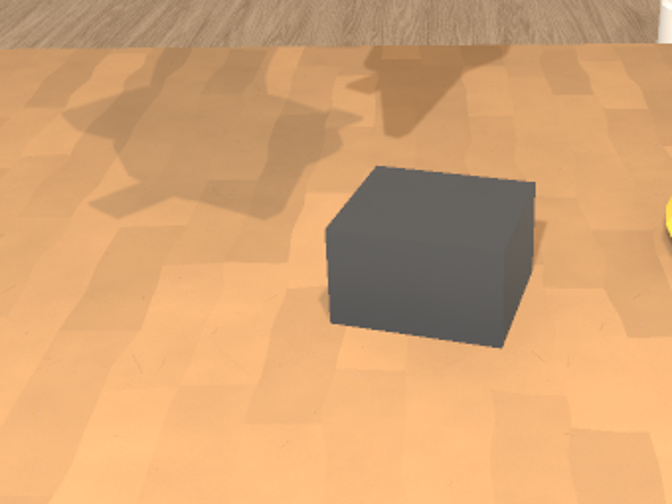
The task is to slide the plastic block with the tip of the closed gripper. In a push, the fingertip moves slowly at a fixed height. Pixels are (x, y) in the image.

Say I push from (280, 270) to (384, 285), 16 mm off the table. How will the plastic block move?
It slides, and turns counterclockwise by about 15° (seen from above).
